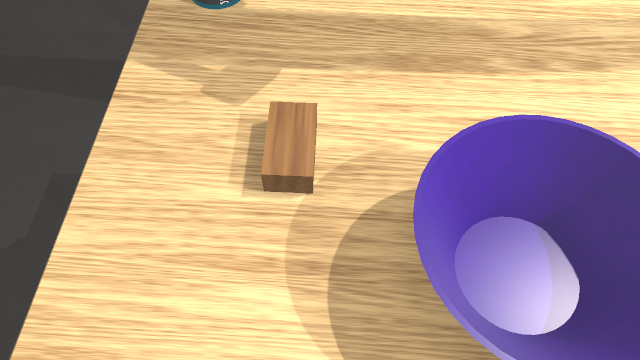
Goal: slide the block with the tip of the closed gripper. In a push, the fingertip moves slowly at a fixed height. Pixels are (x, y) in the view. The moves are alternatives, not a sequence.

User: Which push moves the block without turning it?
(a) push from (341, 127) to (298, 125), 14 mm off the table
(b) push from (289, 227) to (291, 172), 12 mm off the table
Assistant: (b)

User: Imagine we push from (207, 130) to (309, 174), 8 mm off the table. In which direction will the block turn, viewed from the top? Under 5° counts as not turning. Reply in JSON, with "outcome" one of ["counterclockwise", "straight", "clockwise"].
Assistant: {"outcome": "counterclockwise"}

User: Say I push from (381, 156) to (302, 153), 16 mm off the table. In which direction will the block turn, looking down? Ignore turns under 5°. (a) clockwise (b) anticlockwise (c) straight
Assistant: a
